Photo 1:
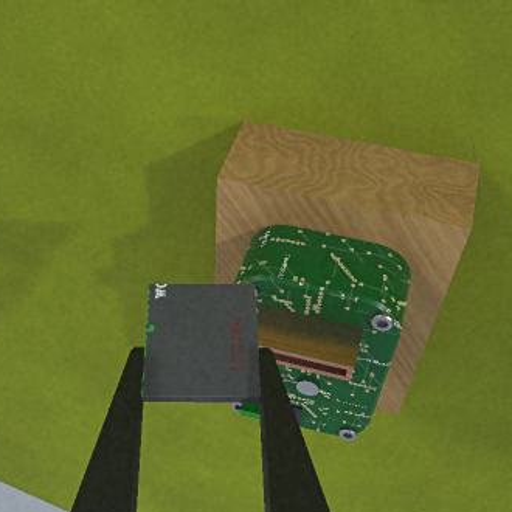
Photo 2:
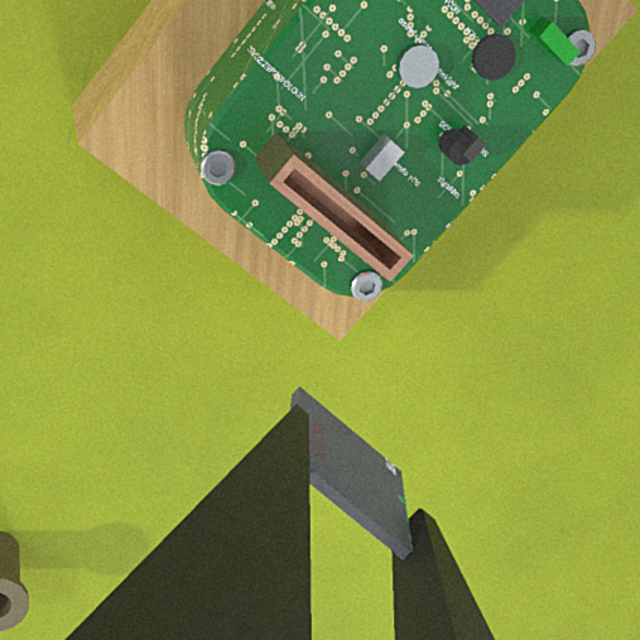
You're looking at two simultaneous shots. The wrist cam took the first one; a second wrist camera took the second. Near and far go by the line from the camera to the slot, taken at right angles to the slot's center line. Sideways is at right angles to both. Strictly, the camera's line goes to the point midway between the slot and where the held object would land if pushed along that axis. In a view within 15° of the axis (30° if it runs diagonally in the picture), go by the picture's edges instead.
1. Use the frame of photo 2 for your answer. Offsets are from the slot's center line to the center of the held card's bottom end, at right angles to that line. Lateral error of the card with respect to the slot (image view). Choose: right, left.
Left

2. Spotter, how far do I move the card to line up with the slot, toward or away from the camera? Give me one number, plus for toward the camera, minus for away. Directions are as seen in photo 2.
+32 mm

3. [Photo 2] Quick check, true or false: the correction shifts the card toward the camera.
True

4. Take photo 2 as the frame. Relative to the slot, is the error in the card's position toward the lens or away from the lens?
Away from the lens

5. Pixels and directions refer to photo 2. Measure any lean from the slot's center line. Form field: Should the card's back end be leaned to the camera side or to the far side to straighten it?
The back end should be leaned 16° to the far side.

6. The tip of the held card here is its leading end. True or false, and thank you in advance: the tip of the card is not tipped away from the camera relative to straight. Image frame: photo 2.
False

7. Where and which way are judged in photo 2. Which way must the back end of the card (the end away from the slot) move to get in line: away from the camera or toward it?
Away from the camera

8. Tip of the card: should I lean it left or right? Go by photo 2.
Left.

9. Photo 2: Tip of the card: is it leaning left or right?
Right.

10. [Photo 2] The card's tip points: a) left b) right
b
